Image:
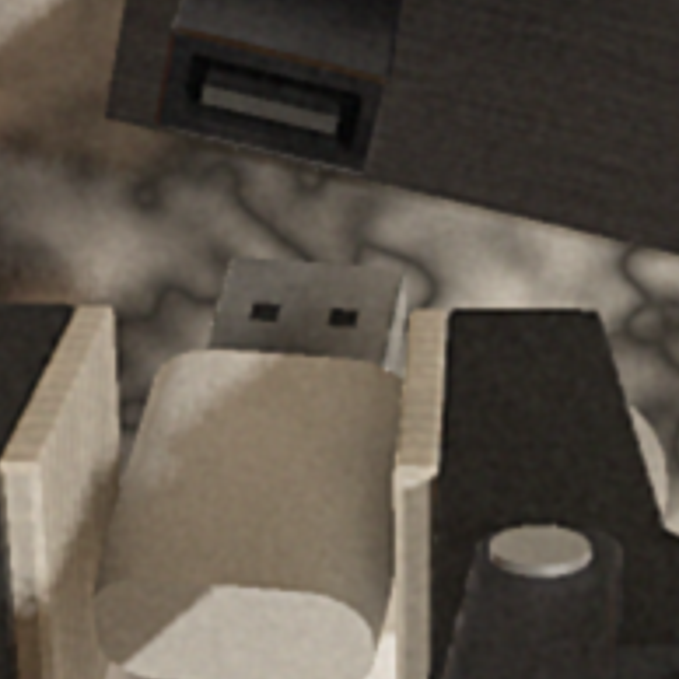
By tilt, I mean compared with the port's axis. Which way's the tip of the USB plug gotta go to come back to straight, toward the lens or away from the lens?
Away
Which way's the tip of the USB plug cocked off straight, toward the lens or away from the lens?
Toward
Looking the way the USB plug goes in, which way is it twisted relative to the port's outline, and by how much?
Counterclockwise, 14°
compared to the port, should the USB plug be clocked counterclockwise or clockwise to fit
clockwise
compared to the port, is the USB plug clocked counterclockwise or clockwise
counterclockwise
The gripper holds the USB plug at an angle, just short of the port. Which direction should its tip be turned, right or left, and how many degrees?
Left, 2 degrees
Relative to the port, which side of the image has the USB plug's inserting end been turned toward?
Right
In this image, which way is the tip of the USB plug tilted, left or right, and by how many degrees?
Right, 2 degrees
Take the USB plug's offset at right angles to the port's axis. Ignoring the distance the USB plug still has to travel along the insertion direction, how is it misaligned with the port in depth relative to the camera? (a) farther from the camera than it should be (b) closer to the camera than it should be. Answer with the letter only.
a
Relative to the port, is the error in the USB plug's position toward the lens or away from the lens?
Away from the lens
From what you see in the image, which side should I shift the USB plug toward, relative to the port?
The left
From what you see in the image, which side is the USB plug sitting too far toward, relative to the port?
The right
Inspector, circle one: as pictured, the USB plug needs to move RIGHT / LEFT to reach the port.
Left
